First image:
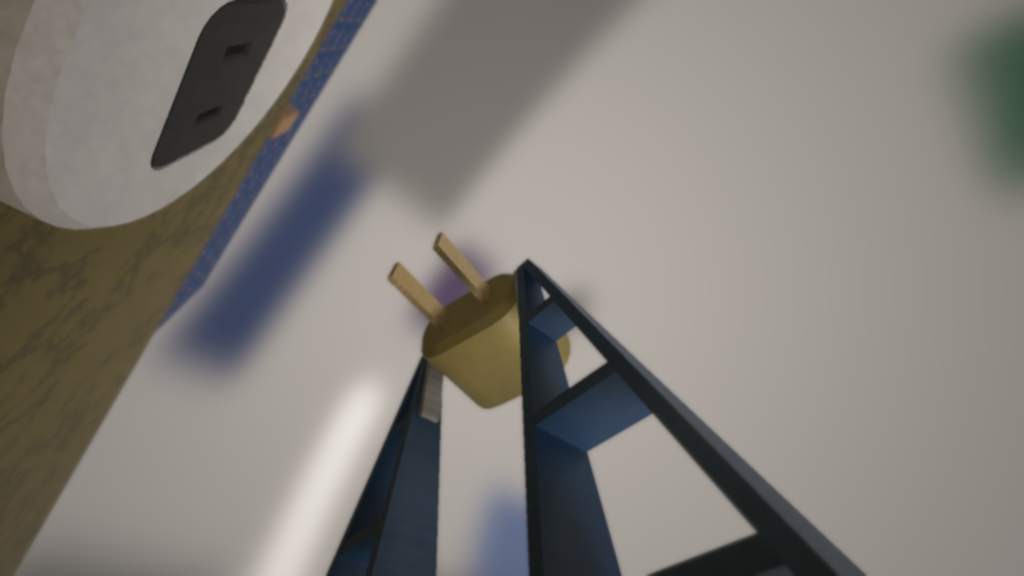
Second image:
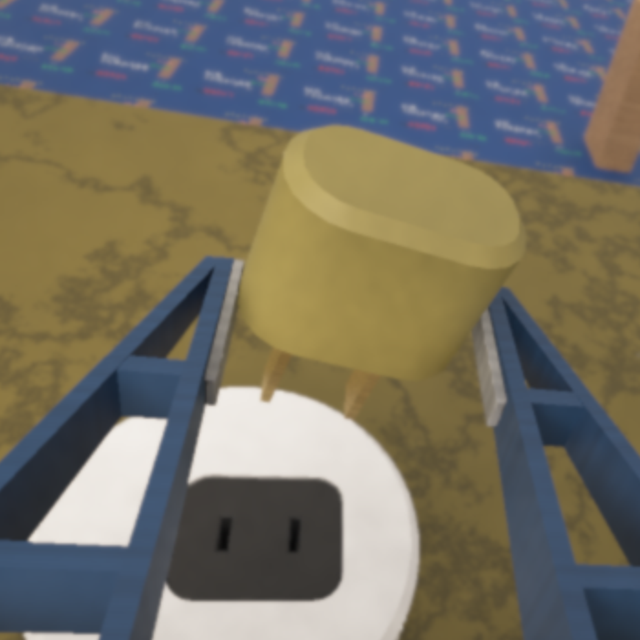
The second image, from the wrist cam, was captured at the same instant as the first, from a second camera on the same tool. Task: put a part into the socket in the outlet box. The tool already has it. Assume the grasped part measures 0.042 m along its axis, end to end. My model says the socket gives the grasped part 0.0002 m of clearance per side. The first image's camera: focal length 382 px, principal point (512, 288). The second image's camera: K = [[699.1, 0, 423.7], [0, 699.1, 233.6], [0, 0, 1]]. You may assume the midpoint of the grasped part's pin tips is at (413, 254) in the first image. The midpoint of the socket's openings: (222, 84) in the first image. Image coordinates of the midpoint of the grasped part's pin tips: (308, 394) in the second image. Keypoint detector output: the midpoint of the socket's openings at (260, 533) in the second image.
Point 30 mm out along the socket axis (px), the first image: (382, 199)
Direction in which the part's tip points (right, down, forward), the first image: [-0.57, -0.69, -0.44]
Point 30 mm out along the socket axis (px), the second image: (269, 429)
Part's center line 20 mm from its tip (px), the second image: (352, 308)
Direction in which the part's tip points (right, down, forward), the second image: [-0.39, 0.71, 0.59]
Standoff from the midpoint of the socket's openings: 0.0415 m
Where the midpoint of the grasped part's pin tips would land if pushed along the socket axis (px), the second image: (288, 545)
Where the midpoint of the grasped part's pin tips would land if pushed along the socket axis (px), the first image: (203, 113)
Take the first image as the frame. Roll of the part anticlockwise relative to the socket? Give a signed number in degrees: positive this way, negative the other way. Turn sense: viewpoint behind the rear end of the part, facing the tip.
-2
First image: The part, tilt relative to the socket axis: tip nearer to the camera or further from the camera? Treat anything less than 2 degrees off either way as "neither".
neither
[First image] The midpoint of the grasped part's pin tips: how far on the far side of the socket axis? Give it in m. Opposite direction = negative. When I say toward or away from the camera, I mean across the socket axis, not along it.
+0.0007
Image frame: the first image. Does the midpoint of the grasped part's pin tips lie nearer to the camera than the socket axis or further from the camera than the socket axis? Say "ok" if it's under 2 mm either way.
ok
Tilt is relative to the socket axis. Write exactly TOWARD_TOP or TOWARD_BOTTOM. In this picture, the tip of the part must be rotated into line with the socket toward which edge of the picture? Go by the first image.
TOWARD_BOTTOM
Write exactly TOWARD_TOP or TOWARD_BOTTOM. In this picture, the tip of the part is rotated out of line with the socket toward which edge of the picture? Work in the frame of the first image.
TOWARD_TOP
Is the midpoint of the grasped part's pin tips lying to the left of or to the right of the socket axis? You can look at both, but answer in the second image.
Right
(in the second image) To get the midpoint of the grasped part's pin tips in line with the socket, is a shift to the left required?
Yes
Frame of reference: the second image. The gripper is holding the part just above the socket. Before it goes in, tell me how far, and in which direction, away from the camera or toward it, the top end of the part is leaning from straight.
5 degrees, toward the camera
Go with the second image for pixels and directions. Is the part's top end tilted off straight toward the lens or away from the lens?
Toward the lens, 5 degrees.
